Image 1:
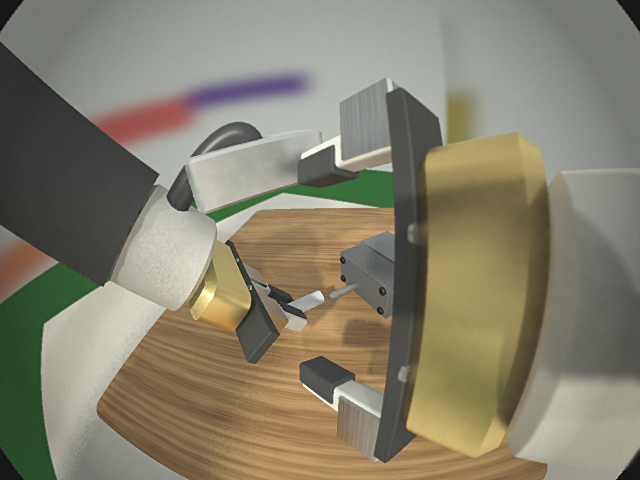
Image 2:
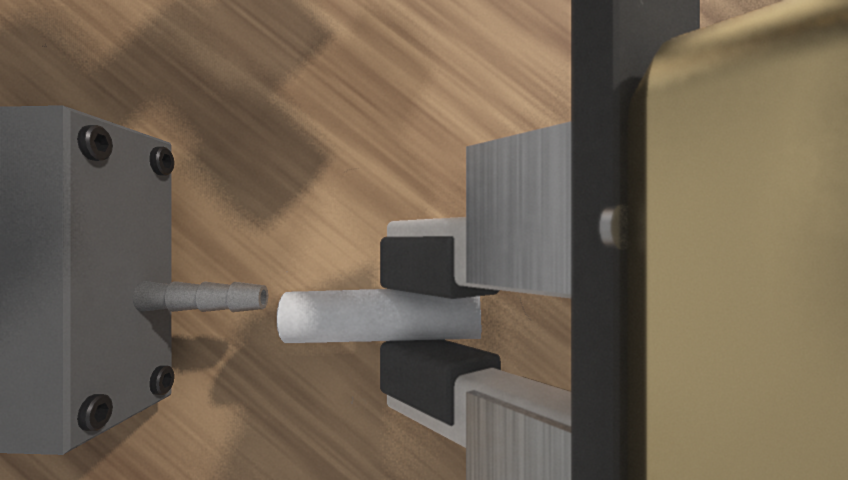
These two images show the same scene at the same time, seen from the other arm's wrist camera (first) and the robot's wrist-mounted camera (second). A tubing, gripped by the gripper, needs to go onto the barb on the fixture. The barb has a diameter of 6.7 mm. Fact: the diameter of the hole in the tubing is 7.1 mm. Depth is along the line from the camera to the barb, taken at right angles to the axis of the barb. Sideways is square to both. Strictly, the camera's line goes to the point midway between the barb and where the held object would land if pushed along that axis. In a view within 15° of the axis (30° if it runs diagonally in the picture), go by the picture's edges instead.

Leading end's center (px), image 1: (321, 296)
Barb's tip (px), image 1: (329, 297)
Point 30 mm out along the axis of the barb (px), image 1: (295, 312)
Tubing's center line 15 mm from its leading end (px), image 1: (304, 304)
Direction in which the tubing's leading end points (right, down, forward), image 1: [0.85, -0.30, 0.43]
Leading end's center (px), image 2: (285, 317)
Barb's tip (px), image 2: (263, 297)
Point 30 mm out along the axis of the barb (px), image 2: (400, 298)
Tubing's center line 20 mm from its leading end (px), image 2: (378, 314)
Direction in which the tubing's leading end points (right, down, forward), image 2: [-1.00, 0.04, 0.06]
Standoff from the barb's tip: 5.3 mm
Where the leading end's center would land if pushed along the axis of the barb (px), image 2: (261, 317)
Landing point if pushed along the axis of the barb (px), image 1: (326, 294)
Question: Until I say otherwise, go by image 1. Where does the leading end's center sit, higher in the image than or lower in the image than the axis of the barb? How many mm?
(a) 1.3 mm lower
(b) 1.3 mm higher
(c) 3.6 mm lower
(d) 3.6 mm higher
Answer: d
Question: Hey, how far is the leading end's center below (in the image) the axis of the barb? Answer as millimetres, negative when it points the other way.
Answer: -3.6
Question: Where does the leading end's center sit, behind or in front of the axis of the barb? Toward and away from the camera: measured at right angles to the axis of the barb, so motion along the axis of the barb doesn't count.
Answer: Behind
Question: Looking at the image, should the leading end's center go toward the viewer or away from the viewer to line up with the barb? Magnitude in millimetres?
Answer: Toward, 2.2 mm
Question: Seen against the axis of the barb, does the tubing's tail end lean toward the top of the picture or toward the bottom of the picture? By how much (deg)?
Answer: Down, 1 degree
